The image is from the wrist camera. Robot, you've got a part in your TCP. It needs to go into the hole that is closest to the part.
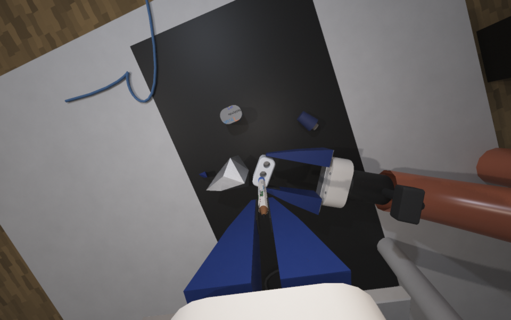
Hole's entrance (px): (263, 174)
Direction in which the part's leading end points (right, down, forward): [0.02, -0.15, 0.99]
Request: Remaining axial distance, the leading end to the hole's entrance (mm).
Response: Unclear from nearly end-on: about 14 to 46 mm. A side view would help.
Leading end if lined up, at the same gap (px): (263, 177)
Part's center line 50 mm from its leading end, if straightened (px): (262, 189)
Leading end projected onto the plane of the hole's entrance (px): (261, 176)
